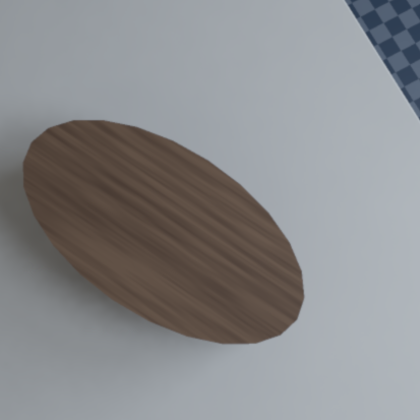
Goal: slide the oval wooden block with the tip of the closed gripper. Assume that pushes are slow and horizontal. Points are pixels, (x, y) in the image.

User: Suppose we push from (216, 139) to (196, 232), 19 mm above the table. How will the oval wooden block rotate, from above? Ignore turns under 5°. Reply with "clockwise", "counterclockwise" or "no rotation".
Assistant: clockwise

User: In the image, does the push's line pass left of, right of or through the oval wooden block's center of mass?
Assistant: Right of it
